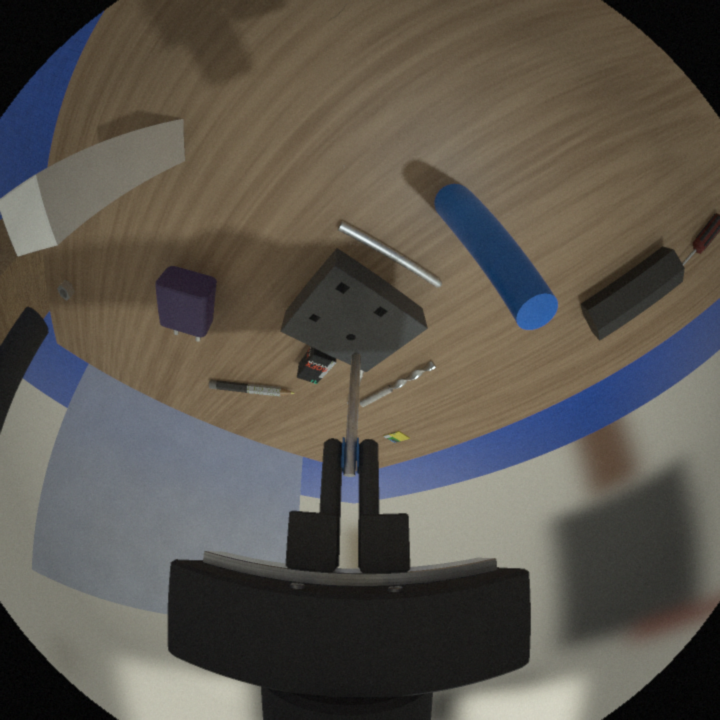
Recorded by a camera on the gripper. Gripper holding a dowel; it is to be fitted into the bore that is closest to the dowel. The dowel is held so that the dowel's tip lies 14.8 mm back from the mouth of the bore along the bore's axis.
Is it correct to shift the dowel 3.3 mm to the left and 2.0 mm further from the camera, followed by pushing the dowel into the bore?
No. Swing the dowel's back end 3° to the right, pivoting on its tip. Then make that move, and slide it straight in.

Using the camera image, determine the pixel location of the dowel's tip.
(356, 353)

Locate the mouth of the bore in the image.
(350, 337)

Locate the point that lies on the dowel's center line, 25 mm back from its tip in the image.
(354, 389)

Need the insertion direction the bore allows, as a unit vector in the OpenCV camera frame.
[-0.01, -0.79, 0.62]

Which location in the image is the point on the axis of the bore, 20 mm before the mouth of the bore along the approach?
(350, 362)

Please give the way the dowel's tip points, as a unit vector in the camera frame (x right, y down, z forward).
[0.04, -0.79, 0.62]

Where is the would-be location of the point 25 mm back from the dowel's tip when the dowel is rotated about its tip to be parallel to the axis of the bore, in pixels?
(356, 389)

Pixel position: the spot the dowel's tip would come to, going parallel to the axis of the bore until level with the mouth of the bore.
(356, 335)

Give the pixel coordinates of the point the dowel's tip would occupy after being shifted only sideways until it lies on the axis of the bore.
(350, 355)
